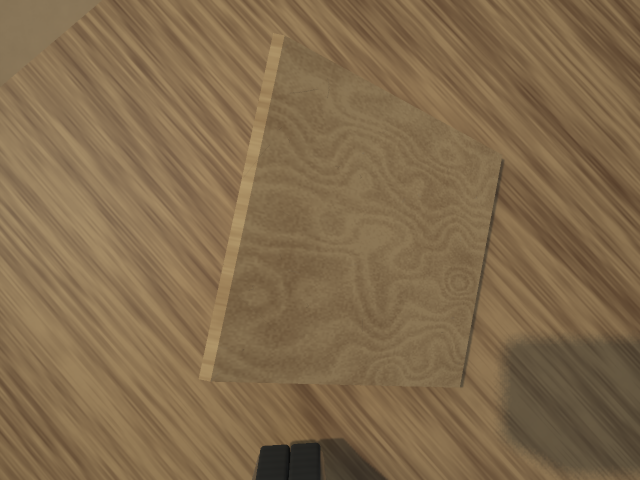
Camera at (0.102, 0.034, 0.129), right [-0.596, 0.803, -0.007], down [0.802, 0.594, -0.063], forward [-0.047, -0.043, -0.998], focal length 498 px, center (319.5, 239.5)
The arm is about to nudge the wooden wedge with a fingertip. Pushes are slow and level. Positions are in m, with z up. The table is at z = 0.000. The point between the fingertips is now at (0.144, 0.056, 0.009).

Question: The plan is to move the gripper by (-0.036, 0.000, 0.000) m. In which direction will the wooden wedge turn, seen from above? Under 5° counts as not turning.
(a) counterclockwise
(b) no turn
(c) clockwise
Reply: a

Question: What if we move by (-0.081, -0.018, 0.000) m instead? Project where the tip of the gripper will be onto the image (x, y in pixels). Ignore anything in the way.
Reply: (430, 153)
